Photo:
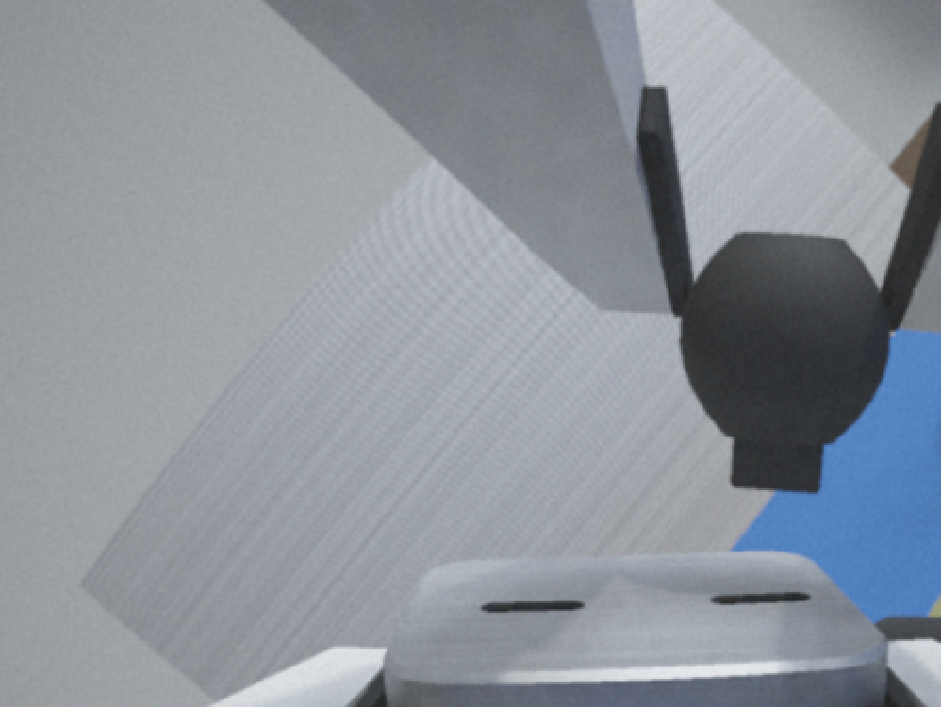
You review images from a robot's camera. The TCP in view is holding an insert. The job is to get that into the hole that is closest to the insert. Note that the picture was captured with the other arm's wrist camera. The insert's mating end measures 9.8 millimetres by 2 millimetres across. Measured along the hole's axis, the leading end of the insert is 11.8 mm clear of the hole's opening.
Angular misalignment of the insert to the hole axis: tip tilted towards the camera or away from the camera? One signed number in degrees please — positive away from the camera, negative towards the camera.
-1

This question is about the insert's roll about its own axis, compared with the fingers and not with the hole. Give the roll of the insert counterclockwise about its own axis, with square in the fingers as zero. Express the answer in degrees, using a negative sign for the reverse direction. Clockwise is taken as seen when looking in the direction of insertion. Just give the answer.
0

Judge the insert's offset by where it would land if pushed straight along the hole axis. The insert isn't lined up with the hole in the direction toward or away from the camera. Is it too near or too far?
Too far

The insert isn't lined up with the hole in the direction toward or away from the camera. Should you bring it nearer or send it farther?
Nearer

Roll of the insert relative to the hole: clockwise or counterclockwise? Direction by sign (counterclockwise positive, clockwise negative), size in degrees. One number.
-13

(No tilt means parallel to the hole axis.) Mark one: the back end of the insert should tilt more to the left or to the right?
left

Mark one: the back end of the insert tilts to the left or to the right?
right

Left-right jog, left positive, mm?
1 mm

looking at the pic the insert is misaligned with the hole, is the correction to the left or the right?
to the left
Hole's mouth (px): [760, 598]
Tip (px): [775, 489]
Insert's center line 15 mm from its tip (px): [784, 349]
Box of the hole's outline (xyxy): [714, 593, 807, 603]
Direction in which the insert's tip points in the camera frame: [-0.04, 0.98, 0.20]
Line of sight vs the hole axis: 71 deg
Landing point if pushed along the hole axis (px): [772, 593]
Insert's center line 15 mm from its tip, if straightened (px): [776, 349]
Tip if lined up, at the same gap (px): [763, 492]
